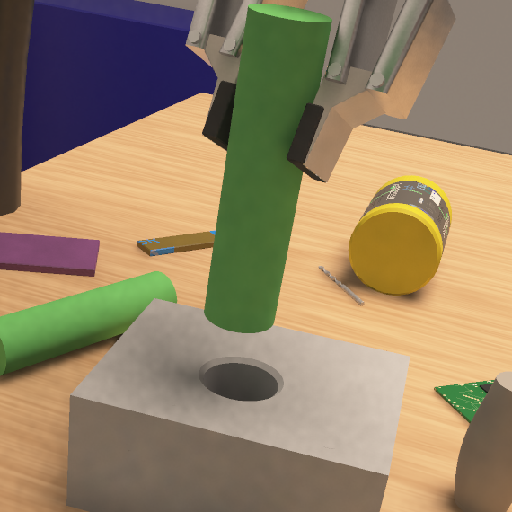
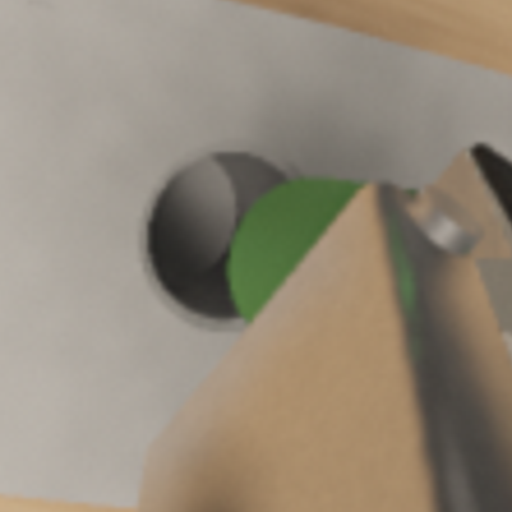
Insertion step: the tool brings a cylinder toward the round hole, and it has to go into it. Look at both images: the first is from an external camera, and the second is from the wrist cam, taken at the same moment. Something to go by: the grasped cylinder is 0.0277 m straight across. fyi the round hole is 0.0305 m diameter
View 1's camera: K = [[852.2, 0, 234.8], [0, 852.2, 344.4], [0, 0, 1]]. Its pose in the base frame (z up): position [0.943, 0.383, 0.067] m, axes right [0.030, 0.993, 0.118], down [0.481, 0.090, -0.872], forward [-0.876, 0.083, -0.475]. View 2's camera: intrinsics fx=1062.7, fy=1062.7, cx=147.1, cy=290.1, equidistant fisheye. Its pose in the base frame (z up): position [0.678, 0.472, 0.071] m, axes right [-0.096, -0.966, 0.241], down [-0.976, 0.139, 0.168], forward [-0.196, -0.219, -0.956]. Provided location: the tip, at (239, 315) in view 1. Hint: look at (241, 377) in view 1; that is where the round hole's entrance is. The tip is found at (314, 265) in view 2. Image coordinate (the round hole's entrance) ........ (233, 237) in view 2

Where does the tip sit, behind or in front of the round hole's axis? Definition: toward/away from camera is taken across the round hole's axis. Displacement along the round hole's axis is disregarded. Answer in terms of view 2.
behind
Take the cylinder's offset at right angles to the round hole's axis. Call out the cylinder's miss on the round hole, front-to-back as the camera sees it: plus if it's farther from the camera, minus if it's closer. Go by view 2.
+4.4 mm
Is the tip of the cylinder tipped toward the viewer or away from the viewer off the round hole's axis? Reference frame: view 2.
away
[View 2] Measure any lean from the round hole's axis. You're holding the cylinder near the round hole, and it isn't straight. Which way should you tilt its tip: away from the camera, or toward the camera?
toward
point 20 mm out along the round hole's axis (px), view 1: (247, 334)
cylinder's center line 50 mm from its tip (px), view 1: (259, 193)
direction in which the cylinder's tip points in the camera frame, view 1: [-0.15, 0.86, 0.49]
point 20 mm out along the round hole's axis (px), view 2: (273, 253)
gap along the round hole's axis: 26.9 mm
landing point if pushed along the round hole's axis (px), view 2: (255, 243)
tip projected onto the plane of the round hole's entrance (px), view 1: (231, 374)
